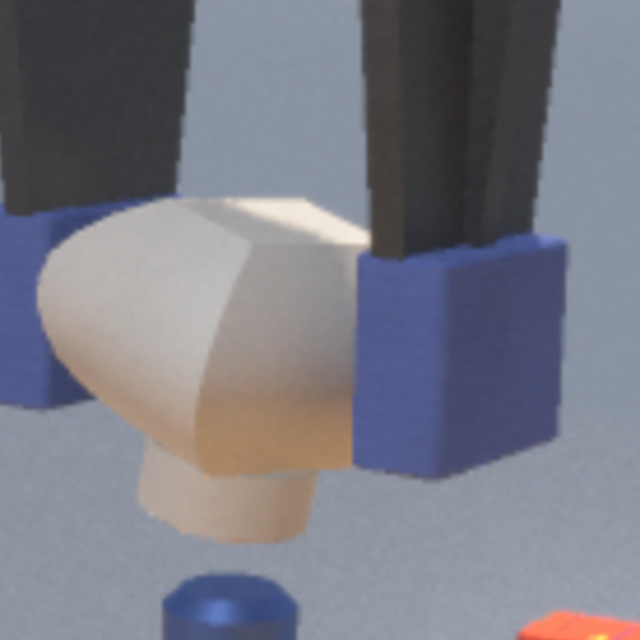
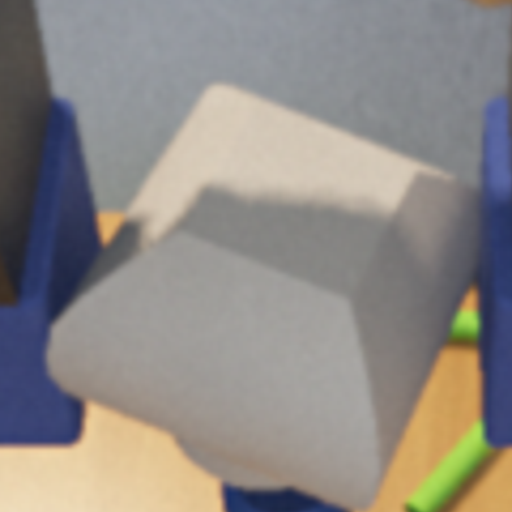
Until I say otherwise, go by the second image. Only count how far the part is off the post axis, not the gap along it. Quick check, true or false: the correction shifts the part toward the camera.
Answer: True
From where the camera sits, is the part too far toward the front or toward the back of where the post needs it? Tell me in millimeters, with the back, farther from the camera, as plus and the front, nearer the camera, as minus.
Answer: +2.8 mm
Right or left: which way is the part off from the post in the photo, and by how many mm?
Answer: Left, 2.8 mm
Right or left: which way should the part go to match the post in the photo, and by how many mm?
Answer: Right, 2.8 mm
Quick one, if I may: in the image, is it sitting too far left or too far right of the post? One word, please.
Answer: left
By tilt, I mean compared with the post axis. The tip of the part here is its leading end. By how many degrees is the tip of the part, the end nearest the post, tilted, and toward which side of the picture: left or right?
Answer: 11° to the left
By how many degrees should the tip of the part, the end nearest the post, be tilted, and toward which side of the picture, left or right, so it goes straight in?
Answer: 11° to the right
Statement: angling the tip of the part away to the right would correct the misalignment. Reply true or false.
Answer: true
